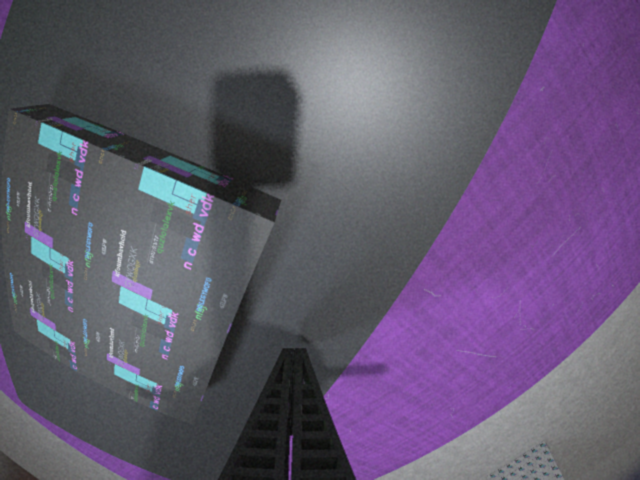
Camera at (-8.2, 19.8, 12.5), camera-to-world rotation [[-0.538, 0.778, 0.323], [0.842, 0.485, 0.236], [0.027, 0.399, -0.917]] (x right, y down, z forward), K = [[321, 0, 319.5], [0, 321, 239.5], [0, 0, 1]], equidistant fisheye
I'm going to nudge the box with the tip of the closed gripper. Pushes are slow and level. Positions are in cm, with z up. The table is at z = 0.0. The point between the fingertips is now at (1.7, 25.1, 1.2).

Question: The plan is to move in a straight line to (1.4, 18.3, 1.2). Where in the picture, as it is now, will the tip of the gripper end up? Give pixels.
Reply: (168, 288)

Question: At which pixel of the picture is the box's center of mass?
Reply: (106, 281)

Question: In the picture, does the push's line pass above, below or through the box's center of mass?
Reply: Above it

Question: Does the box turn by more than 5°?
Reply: Yes
